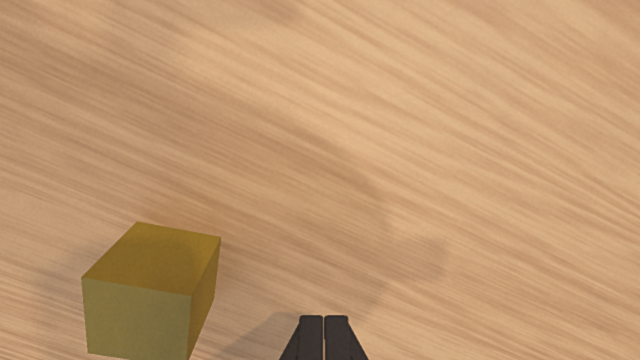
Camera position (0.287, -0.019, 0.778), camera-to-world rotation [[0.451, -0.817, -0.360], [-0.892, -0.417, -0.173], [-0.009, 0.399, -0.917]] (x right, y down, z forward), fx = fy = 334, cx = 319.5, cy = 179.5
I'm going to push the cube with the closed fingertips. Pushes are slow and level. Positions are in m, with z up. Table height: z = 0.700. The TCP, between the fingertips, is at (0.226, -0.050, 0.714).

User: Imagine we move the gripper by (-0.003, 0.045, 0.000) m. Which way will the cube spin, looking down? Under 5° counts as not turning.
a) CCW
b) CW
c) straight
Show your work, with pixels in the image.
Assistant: The push goes from (323, 324) to (151, 267).
In the image, it goes mostly left.
The center of mass is at (159, 290). Projected to the push's height, it's at (154, 298).
The push's line passes above the center of mass.
Pushing left, above the center of mass, turns it counterclockwise.
Answer: a

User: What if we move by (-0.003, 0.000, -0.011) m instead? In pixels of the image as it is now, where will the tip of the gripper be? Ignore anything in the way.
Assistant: (319, 300)
